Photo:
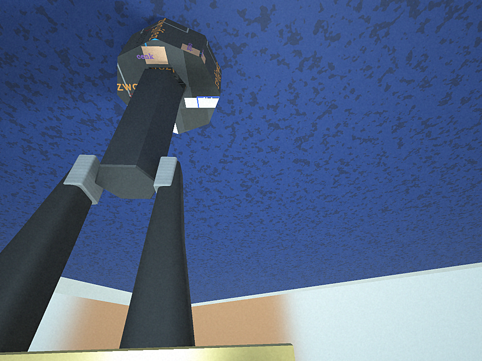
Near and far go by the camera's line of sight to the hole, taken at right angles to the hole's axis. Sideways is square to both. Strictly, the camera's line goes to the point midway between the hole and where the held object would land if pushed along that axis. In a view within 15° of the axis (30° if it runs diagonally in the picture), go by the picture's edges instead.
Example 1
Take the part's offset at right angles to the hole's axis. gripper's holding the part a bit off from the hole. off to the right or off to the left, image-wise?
to the left

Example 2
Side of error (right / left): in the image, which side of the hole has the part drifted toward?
Left

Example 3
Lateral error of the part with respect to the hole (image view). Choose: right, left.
Left

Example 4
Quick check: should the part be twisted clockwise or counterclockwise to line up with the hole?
counterclockwise

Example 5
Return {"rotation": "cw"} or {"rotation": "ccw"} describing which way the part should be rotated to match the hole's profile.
{"rotation": "ccw"}

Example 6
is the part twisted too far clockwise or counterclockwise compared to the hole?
clockwise

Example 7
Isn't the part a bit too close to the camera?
Yes

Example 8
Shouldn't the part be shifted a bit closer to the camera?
No
